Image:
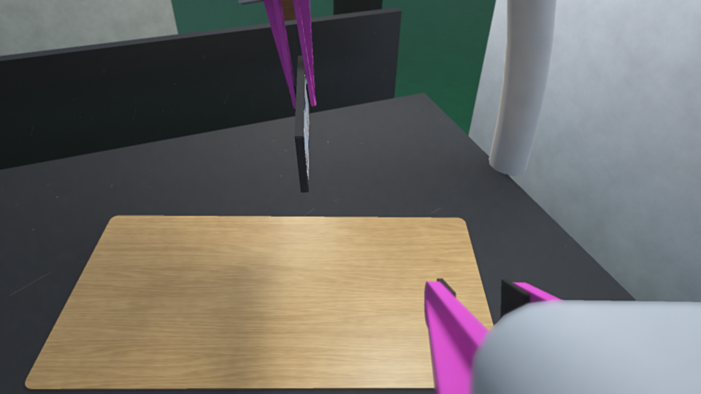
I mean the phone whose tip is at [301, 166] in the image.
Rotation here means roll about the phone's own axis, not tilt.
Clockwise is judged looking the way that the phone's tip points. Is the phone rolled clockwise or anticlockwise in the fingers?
anticlockwise
